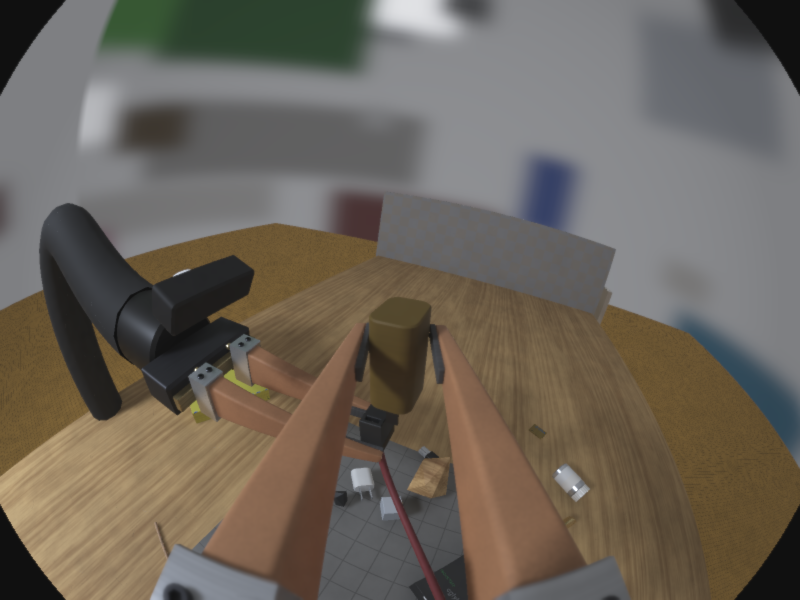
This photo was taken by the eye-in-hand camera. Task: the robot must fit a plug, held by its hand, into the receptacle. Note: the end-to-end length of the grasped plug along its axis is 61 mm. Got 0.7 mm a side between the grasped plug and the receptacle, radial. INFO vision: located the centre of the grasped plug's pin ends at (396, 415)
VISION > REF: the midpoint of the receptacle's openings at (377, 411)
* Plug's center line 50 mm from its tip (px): (400, 333)
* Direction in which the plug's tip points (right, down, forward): [-0.04, 0.93, 0.38]
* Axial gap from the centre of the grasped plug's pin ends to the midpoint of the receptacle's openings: 1 mm
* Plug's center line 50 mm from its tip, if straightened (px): (398, 331)
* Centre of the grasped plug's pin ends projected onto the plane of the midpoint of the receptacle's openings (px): (396, 417)

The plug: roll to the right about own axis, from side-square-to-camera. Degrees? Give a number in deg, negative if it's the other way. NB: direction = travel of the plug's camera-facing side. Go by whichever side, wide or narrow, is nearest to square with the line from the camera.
-19.5

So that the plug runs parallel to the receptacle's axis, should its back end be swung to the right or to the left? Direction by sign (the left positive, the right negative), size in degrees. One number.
1.0

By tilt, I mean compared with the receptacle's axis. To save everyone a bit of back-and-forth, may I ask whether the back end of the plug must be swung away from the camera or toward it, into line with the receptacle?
Away

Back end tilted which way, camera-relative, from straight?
Toward the camera.

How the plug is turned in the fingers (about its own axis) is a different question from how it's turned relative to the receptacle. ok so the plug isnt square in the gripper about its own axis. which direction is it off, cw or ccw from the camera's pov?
cw

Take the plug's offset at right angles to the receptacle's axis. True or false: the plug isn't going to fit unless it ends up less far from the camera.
False

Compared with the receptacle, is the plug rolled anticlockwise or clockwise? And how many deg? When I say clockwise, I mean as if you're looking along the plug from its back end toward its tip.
Clockwise, 1.3°
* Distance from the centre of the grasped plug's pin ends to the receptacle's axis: 11 mm
